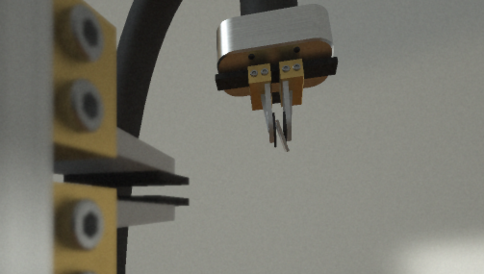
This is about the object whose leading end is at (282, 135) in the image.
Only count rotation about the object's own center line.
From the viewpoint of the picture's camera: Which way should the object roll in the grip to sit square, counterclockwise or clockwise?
Clockwise
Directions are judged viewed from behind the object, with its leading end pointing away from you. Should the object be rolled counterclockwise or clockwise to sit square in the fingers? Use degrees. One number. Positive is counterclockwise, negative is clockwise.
15.3
